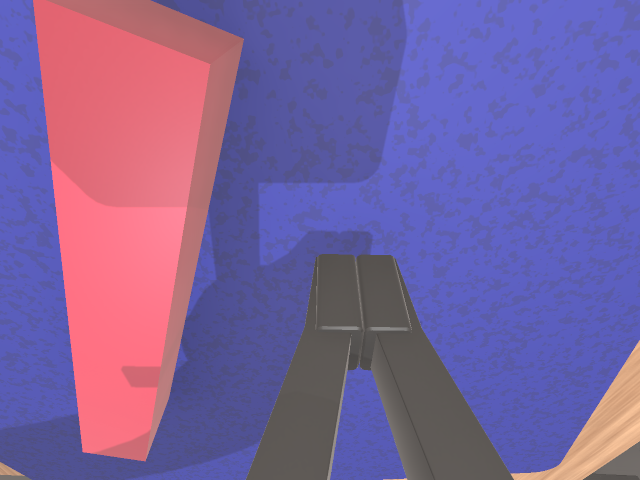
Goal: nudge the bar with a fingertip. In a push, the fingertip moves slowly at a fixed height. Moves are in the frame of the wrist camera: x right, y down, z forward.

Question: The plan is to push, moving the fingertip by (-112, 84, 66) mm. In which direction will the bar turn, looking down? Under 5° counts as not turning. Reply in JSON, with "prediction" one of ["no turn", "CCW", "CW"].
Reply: {"prediction": "CW"}

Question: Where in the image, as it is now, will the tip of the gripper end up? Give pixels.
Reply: (110, 434)

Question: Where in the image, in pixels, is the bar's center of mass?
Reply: (138, 308)

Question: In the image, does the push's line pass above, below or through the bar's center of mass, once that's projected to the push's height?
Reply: Below it
